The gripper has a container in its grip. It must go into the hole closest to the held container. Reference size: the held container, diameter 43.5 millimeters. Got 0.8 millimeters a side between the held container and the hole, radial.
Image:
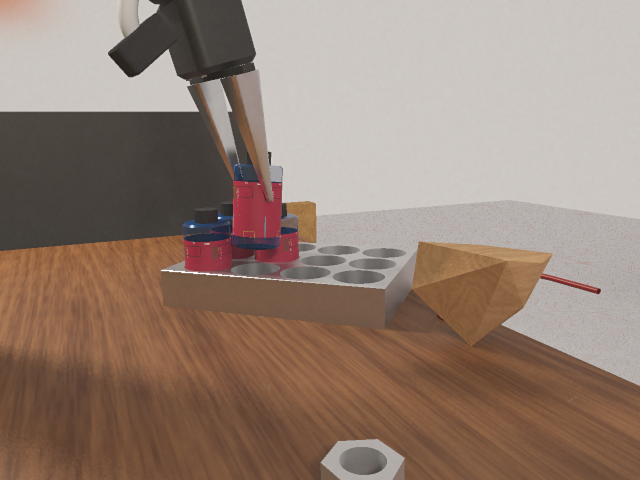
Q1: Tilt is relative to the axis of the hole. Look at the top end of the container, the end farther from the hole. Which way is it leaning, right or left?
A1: Right
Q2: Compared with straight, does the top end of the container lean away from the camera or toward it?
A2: away
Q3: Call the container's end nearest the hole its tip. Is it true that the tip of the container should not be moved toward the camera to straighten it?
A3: Yes
